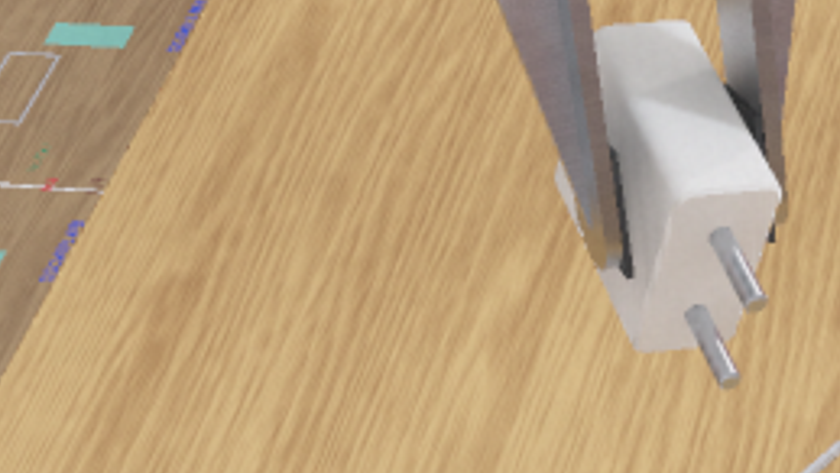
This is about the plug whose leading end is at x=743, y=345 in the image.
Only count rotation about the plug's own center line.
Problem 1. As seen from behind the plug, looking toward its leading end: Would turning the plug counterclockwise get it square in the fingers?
No
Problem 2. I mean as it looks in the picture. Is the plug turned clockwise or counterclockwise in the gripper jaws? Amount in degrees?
Clockwise, 12.6°
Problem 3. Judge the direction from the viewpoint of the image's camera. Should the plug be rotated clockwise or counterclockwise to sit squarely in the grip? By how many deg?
Counterclockwise, 12.6°
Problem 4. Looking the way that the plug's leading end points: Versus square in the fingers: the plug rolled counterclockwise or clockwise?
Counterclockwise
